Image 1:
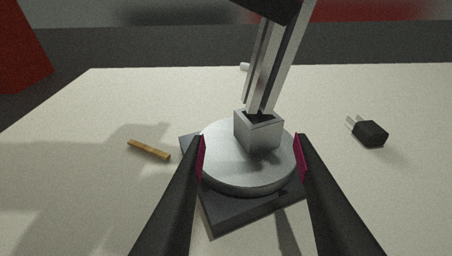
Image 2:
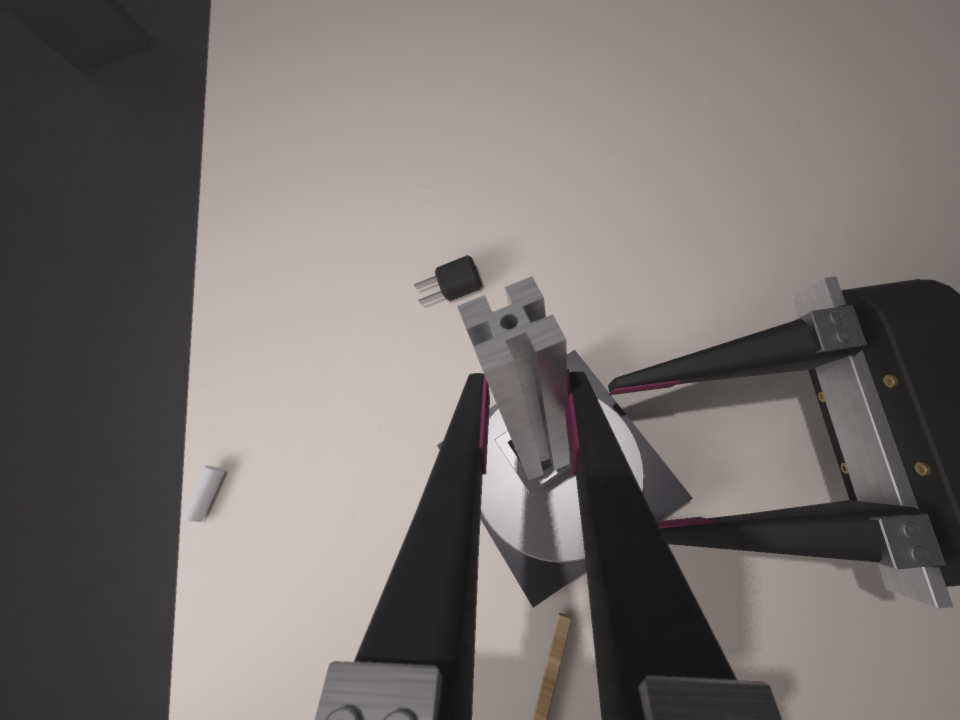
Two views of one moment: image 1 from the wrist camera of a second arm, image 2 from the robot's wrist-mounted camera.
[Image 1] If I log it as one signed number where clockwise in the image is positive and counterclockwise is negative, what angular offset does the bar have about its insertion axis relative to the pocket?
12°
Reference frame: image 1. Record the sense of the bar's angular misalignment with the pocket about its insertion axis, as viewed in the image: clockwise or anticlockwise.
clockwise
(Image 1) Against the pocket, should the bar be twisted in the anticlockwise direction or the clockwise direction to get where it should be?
anticlockwise
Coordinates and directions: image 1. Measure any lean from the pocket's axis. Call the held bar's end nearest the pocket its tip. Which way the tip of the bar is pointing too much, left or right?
It points too much to the left.
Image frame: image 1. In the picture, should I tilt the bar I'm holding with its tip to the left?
No
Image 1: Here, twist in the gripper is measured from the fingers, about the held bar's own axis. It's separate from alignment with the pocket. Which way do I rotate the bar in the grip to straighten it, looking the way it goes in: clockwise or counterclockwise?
clockwise
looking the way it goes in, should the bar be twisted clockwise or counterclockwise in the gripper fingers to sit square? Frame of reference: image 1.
clockwise
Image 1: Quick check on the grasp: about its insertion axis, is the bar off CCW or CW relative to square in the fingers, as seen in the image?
CCW
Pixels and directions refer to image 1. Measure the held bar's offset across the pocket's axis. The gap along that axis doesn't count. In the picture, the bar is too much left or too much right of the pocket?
Too much left
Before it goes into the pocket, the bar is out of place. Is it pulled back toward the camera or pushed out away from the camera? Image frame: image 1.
Pulled back
